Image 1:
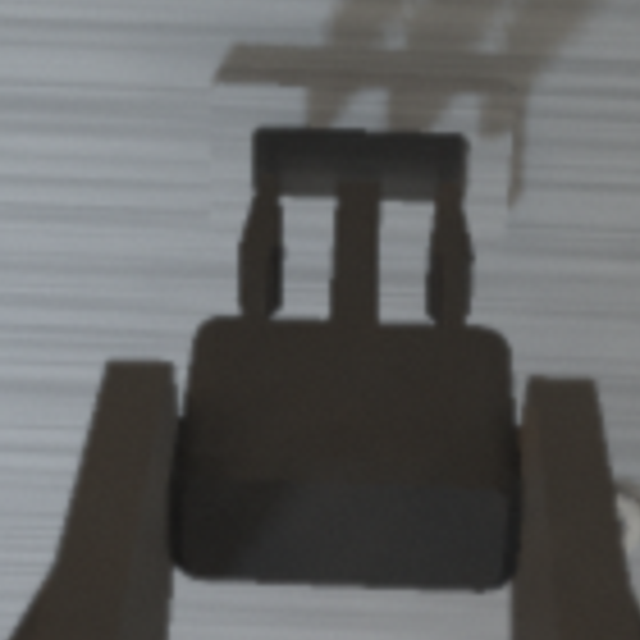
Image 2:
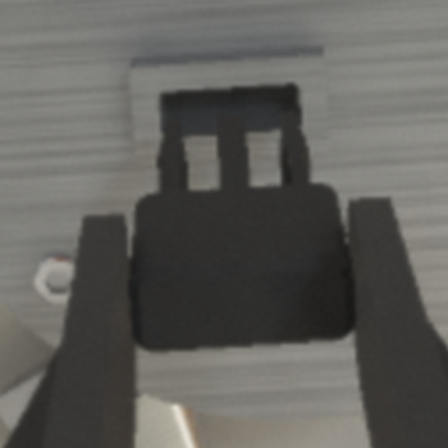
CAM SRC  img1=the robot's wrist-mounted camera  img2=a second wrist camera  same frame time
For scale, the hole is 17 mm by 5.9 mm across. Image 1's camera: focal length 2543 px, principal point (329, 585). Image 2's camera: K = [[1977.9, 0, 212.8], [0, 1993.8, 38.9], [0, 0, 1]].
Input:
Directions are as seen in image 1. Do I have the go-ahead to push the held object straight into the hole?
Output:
Yes. It's lined up and straight, so guide it straight in.
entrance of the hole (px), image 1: (359, 164)
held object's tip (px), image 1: (357, 213)
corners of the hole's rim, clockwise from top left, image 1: (251, 124), (471, 133), (466, 204), (250, 196)
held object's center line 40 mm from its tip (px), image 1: (347, 457)
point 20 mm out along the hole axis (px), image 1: (355, 265)
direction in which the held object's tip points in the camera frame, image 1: [0.03, -0.50, 0.87]
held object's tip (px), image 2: (232, 137)
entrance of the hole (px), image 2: (230, 110)
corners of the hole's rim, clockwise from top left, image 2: (157, 91), (300, 82), (302, 129), (161, 138)
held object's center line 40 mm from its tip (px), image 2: (240, 268)
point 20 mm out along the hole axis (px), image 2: (233, 165)
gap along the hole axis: 10.0 mm
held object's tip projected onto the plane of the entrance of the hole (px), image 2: (230, 110)
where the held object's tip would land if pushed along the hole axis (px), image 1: (359, 164)
